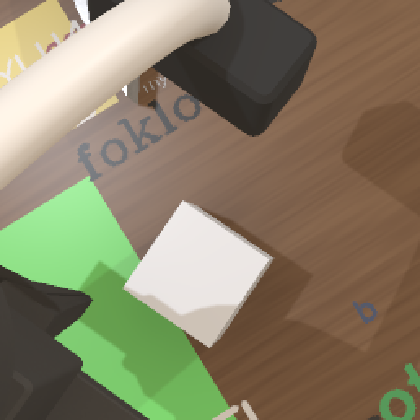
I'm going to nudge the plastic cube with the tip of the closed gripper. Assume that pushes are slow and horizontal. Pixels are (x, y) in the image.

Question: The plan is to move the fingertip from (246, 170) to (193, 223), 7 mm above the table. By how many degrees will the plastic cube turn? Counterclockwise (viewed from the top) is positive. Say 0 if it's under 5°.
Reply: 18
